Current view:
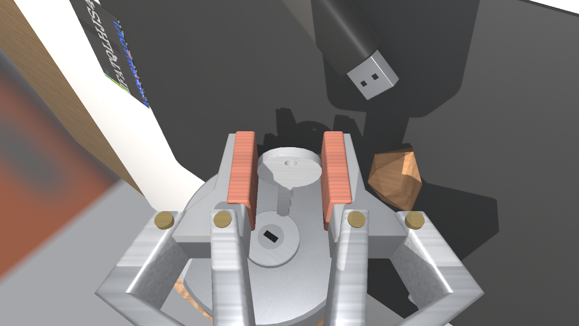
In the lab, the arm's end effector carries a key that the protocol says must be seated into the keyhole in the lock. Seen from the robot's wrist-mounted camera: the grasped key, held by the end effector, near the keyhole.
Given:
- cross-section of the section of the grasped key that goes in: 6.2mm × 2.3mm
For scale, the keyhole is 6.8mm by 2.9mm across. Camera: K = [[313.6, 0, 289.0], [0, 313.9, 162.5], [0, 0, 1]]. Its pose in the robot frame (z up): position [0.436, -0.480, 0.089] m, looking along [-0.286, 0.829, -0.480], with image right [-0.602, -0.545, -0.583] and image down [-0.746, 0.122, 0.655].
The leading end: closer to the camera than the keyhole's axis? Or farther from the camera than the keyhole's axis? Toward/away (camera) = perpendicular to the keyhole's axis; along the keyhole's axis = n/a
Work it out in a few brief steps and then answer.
Leading end at [283, 214], keyhole at [270, 236]
Gap along the axis ≈ 4.7 mm
Pushed straight in, it lands at [283, 218]
Its miss has a component of 16.7 px farther from the camera
Scale that way ≈ 1.99 px/mm
Offset = 16.7 / 1.99 = 8.4 mm
=> farther

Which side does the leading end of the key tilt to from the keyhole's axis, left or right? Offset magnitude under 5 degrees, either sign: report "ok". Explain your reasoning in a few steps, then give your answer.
Leading end at [283, 214]
50 mm back along its center line: [291, 157]
If it were straight, that would be at [281, 145]
The difference has a component of 8.7 px right
At about 3.03 px/mm, that's 8.7 / 3.03 = 2.9 mm
Its back end leans asin(2.9 / 50) = 3° that way, so its leading end points left
=> ok

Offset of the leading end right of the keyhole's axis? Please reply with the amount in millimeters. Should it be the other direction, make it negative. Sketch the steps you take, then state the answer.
Leading end at [283, 214], keyhole at [270, 236]
Gap along the axis ≈ 4.7 mm
Pushed straight in, it lands at [283, 218]
Its miss has a component of 14.0 px right
Scale that way ≈ 2.15 px/mm
Offset = 14.0 / 2.15 = 6.5 mm
=> 6.5

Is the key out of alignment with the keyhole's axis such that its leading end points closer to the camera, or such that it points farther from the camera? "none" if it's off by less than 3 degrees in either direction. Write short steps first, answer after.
If it were straight, the key would be seen about 27° from end-on
It's seen about 21° from end-on
Its back end leans 27 - 21 = 6° closer to the camera, so its leading end points farther from the camera
=> farther

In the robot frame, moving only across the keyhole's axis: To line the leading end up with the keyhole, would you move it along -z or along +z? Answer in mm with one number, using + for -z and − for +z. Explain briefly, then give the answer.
Move right ≈ -6.5 mm, along [-0.56, -0.51, -0.65]
Move farther from the camera ≈ -8.4 mm, along [0.49, 0.44, -0.76]
z: -6.5 × -0.65 + -8.4 × -0.76 = 10.6 mm
=> -10.6

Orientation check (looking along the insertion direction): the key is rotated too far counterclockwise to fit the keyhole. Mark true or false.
True

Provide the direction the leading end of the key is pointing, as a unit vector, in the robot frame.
[-0.58, 0.81, -0.04]

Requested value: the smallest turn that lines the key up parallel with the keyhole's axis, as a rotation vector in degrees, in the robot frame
[2, 2, 6]

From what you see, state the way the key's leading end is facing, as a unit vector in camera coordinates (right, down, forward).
[-0.07, 0.51, 0.86]

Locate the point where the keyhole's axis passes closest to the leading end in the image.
[270, 232]

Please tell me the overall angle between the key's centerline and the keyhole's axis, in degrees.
7
